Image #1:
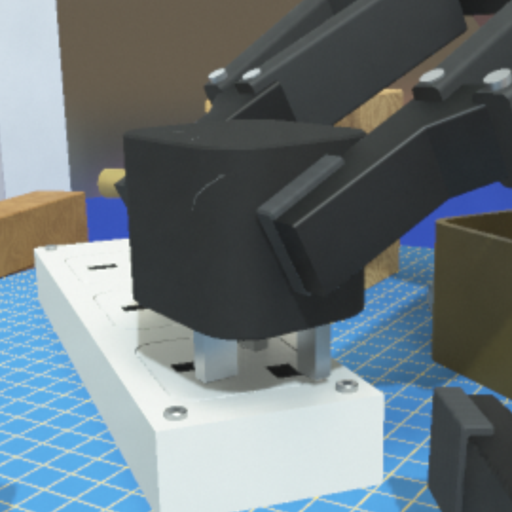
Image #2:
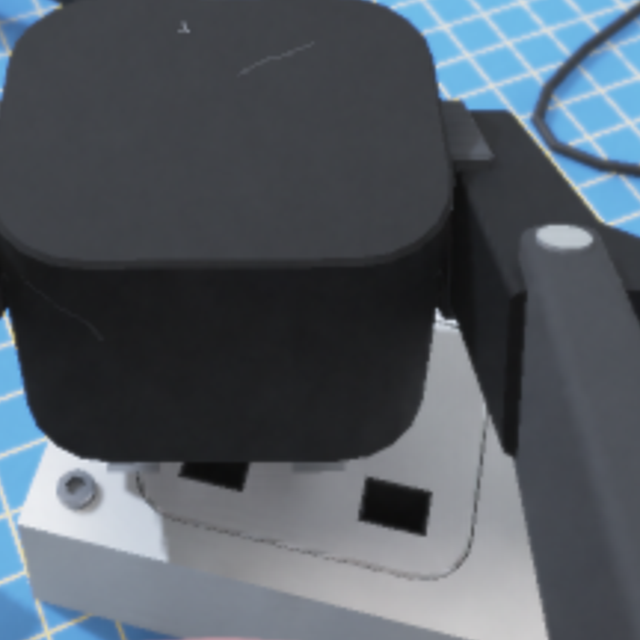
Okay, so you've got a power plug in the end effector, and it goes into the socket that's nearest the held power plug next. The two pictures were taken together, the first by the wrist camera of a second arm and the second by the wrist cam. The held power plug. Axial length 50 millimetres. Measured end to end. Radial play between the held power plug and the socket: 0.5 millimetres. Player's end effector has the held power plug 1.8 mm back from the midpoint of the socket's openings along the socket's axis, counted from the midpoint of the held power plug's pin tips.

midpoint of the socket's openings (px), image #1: x=225, y=361
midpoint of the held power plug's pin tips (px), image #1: x=246, y=370
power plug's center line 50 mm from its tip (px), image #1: x=240, y=133
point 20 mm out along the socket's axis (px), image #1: x=222, y=275
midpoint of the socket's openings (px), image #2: x=320, y=415
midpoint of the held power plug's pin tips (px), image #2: x=225, y=389
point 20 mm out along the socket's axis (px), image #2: x=328, y=322
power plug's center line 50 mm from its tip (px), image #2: x=220, y=117
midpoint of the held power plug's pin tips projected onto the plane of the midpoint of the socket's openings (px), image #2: x=225, y=397
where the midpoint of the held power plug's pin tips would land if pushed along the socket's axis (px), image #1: x=246, y=378
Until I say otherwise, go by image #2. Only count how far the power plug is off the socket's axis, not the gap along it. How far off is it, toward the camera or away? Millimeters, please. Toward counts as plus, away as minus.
-1.7 mm
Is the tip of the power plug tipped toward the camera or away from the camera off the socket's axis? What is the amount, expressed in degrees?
0°
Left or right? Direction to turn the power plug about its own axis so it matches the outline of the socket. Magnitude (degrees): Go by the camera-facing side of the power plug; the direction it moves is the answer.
left, 15°
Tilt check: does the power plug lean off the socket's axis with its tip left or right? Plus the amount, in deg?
right, 1°
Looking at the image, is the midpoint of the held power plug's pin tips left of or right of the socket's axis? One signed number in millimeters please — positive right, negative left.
-12.0
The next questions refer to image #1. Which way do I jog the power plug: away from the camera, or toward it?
away
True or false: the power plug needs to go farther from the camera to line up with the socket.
True
